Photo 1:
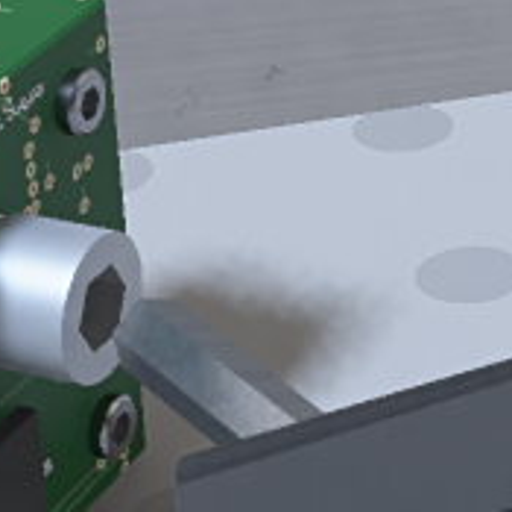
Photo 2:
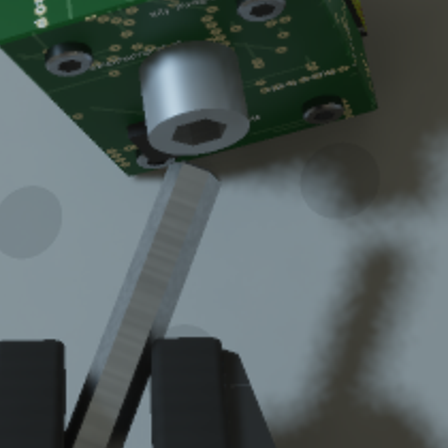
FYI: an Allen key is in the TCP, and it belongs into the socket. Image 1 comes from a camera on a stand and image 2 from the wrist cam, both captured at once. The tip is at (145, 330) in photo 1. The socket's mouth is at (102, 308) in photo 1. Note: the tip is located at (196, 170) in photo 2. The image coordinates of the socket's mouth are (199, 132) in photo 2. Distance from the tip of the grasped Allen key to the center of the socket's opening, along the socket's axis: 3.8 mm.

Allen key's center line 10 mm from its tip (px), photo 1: (224, 393)

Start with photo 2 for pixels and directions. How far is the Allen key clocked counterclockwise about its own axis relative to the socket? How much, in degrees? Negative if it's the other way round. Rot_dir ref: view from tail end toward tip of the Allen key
-20.8
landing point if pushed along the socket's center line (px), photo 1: (95, 320)
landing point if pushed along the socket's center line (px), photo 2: (191, 136)
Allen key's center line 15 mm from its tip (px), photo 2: (142, 312)

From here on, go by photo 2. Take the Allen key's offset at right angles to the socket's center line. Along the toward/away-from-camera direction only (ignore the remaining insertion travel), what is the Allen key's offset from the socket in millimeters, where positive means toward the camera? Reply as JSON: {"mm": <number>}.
{"mm": -1}

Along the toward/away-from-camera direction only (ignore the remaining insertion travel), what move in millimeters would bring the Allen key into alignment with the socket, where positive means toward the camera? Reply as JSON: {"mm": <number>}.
{"mm": 1}
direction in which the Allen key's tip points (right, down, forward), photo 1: [-0.65, -0.27, 0.71]
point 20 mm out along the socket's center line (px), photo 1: (372, 361)

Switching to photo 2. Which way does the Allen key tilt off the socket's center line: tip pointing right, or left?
right

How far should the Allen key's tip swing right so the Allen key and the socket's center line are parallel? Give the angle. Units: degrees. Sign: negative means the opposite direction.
-29.1
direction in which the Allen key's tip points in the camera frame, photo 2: [0.35, -0.88, 0.32]

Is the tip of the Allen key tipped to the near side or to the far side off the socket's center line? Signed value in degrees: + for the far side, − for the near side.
-7.5
